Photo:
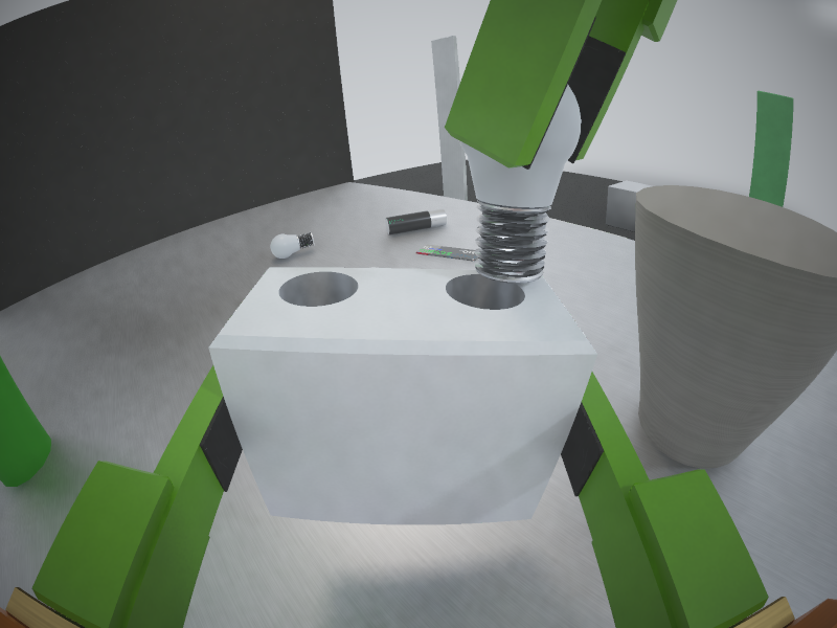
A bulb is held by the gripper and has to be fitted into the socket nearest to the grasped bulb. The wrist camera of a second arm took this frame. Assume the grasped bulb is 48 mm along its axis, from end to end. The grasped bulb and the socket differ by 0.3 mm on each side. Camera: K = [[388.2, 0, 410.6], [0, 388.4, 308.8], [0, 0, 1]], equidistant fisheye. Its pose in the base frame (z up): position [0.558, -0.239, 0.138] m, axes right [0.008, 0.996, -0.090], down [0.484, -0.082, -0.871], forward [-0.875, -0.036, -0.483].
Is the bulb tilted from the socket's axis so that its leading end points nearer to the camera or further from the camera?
nearer
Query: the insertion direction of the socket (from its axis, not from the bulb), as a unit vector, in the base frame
[0.01, -0.11, -0.99]
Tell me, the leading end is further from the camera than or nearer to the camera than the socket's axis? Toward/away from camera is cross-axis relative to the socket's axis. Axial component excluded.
further
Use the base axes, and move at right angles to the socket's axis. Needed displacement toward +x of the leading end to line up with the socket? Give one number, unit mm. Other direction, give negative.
7
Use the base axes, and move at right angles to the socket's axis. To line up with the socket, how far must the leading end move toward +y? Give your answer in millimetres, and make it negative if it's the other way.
-7
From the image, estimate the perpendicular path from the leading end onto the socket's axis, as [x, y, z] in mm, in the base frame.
[7.4, -6.8, 0.8]
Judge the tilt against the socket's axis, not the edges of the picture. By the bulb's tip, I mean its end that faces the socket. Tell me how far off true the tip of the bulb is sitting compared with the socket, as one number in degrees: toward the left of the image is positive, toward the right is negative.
-2.5°
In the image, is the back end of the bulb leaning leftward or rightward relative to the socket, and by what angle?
Leftward, 2.5°
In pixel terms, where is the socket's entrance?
(485, 290)
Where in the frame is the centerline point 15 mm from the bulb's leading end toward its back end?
(513, 208)
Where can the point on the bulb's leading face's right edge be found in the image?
(540, 274)
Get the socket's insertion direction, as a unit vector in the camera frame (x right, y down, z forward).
[-0.02, 0.88, 0.48]
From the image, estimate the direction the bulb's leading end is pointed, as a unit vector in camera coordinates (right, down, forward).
[0.01, 0.90, 0.44]
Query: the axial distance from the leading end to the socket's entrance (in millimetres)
2
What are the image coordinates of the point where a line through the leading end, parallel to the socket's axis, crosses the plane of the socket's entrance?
(508, 277)
